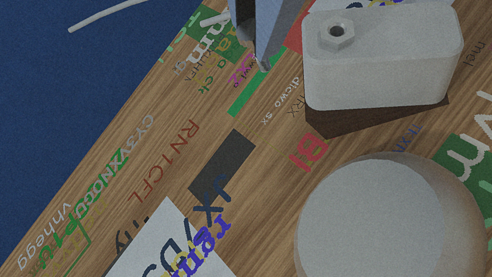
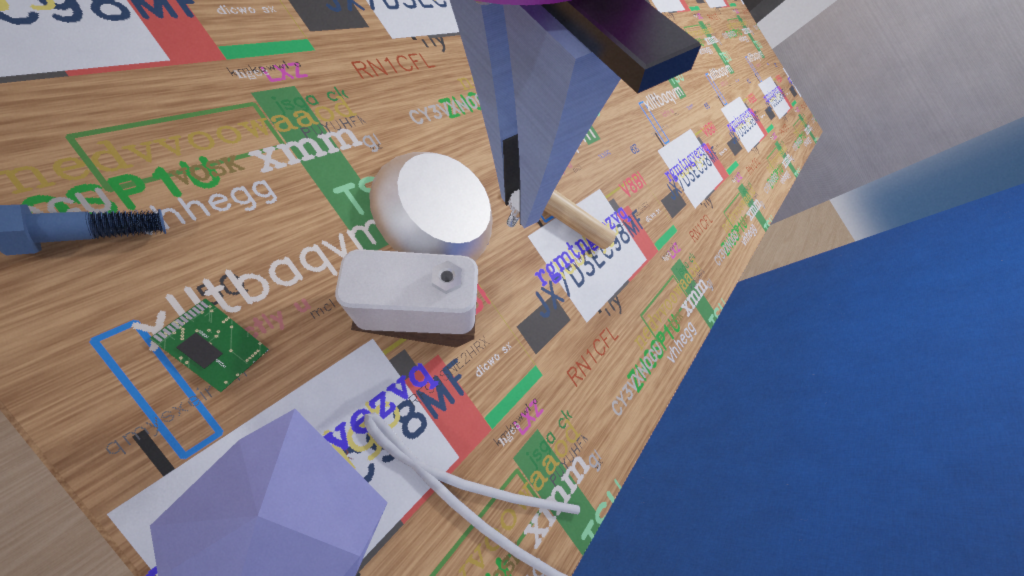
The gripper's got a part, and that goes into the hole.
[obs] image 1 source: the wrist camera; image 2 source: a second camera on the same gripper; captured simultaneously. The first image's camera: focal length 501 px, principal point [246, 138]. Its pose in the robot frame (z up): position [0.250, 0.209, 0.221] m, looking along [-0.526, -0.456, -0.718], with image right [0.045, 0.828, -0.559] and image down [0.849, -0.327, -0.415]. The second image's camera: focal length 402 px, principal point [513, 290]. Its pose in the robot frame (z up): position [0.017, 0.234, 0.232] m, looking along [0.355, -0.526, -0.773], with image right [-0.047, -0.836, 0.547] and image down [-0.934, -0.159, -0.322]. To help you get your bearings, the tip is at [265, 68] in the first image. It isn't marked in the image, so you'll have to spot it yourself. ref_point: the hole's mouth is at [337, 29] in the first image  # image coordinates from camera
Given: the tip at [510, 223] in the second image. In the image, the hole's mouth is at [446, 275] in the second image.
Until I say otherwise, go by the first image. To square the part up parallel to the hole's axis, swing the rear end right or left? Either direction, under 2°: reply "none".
right
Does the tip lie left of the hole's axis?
yes
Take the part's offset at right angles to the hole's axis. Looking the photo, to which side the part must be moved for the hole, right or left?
Right
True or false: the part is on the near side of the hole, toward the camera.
True
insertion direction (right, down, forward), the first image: [0.13, 0.49, 0.86]
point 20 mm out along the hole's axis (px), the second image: [445, 256]
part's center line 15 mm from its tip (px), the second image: [518, 208]
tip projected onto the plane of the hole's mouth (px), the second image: [508, 233]
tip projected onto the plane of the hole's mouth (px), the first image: [267, 83]
